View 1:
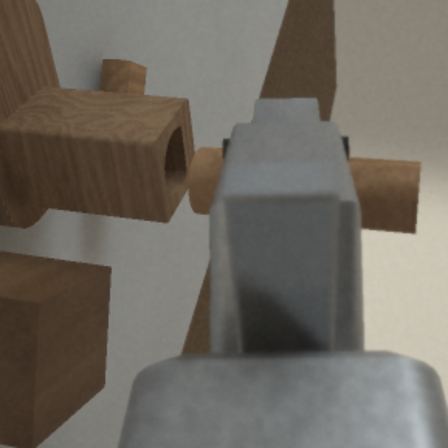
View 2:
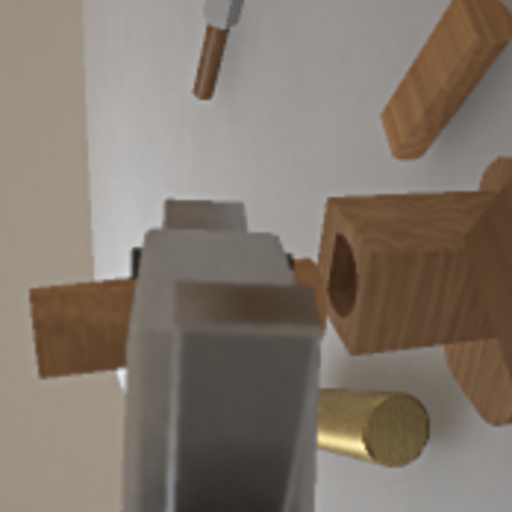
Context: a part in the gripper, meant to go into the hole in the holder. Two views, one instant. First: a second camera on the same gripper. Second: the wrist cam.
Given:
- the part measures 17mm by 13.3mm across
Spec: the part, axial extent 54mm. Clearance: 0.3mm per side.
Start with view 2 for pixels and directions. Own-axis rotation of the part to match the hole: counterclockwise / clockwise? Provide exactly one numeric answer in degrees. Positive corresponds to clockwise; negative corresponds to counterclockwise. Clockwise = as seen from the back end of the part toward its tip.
0
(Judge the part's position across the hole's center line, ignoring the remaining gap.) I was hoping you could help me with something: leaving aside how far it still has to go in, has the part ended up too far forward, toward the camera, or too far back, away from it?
forward
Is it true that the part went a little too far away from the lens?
No
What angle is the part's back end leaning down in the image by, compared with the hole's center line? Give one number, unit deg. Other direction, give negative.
2
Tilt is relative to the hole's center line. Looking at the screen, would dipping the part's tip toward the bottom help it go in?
Yes
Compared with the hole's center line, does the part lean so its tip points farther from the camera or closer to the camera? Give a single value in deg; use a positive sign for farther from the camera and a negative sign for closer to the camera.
-1
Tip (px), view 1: (200, 180)
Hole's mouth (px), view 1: (177, 159)
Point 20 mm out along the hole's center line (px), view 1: (250, 167)
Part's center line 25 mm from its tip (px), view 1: (297, 188)
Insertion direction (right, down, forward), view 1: [-0.98, -0.10, 0.19]
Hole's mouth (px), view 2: (340, 275)
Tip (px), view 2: (311, 300)
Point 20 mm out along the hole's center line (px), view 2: (247, 283)
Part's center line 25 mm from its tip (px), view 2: (187, 315)
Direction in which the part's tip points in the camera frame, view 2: [0.98, -0.11, 0.18]
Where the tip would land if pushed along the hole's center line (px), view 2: (354, 296)
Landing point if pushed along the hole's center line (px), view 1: (166, 176)
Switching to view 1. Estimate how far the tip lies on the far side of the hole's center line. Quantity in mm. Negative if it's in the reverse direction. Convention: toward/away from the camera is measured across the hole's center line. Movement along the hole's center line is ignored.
-6.3
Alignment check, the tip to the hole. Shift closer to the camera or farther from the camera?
Farther
